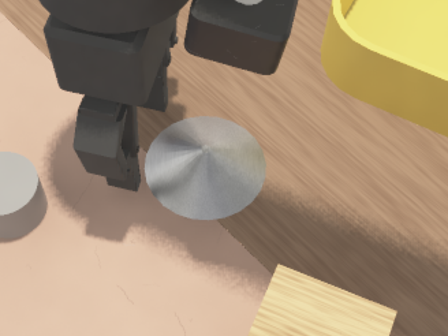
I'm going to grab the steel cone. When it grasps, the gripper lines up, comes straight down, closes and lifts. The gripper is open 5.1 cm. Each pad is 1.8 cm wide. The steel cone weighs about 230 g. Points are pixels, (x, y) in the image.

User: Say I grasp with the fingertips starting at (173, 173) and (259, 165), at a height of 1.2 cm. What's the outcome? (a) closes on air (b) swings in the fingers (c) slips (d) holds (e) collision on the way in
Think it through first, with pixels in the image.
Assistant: Way in: clear.
The fingers overlap it by 0.7 cm from their tips.
They meet a corner or a slope.
That's too steep for friction to hold.
Answer: c
